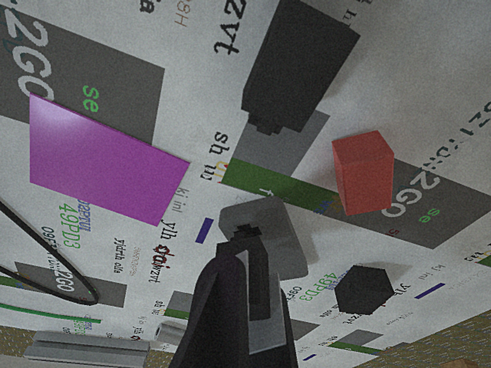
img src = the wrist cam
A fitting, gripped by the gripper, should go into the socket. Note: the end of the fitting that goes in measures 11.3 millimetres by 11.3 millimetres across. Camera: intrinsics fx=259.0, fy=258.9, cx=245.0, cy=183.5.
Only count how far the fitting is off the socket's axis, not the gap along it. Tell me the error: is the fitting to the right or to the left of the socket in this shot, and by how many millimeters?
To the left, 2 millimeters
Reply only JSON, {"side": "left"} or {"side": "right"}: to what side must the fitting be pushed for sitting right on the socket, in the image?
{"side": "right"}
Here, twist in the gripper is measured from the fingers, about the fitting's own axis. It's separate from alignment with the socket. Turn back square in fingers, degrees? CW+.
-21°
